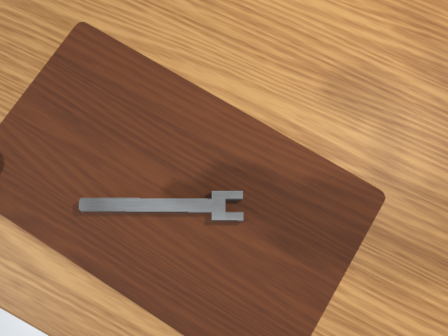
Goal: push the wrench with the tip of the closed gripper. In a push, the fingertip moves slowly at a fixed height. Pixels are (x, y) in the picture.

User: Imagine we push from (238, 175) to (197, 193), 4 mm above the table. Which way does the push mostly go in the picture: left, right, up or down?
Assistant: left

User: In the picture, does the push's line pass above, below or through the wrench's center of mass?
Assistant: Through it

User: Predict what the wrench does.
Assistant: It slides along with almost no turn.
